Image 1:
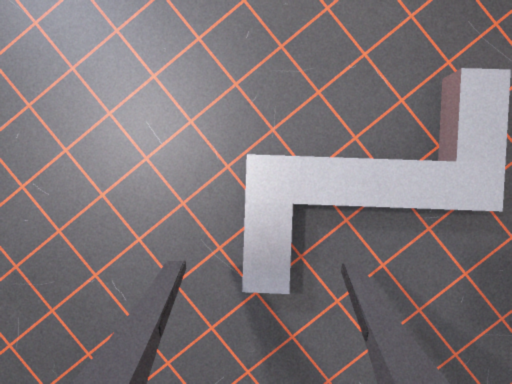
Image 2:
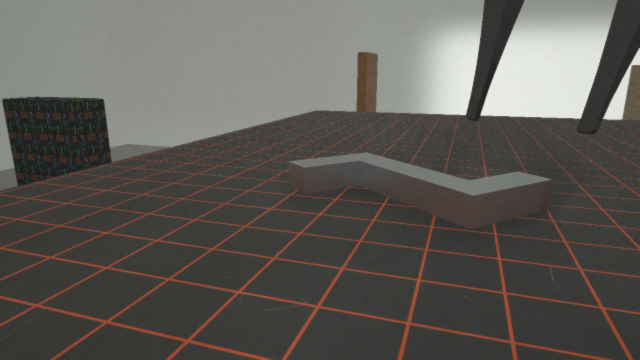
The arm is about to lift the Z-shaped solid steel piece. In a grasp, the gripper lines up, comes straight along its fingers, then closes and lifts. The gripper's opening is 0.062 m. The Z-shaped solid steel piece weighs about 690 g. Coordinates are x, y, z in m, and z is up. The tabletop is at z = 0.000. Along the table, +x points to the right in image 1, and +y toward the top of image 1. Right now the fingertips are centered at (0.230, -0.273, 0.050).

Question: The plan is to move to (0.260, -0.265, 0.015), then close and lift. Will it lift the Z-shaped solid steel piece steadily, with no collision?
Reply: No.

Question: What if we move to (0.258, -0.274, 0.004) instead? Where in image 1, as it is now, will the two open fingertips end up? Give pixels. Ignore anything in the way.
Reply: (258, 244) and (376, 247)

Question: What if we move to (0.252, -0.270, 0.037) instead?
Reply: (242, 250) and (386, 253)

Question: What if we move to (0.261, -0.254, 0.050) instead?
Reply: (264, 216) and (422, 219)

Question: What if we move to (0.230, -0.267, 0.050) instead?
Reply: (187, 248) and (342, 251)

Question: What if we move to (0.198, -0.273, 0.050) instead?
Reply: (107, 264) and (261, 267)
